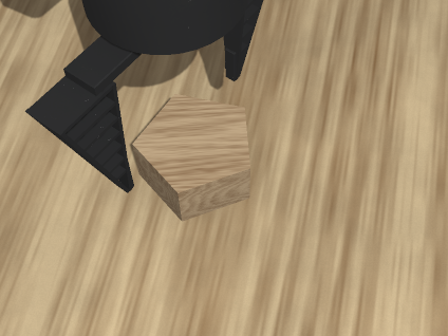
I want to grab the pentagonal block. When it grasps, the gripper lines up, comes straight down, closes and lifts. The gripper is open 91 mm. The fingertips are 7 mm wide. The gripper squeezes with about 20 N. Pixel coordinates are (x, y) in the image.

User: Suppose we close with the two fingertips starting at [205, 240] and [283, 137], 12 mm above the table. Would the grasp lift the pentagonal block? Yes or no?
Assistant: No
